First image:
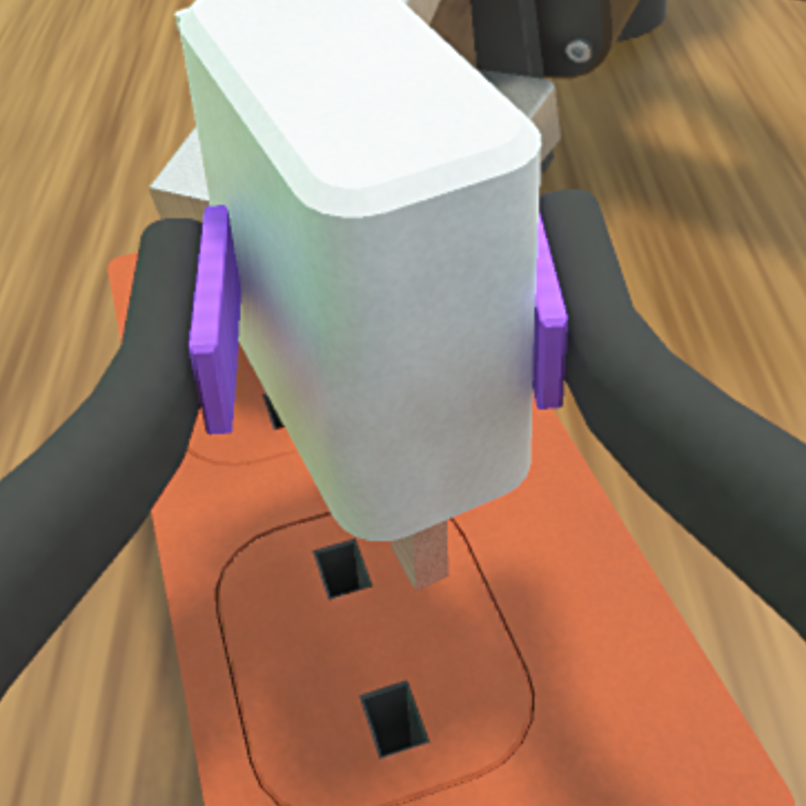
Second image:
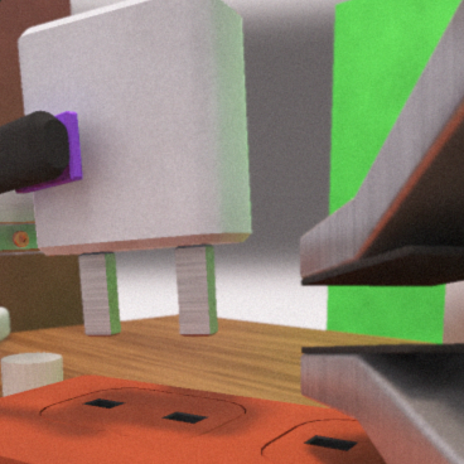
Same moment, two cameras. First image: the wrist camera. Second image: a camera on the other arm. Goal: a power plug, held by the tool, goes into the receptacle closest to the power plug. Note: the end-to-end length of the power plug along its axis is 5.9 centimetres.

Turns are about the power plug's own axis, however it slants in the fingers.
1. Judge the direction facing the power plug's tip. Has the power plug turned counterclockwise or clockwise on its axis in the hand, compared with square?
clockwise

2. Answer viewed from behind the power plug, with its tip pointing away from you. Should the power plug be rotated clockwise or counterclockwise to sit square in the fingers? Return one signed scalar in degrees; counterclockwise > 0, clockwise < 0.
-22
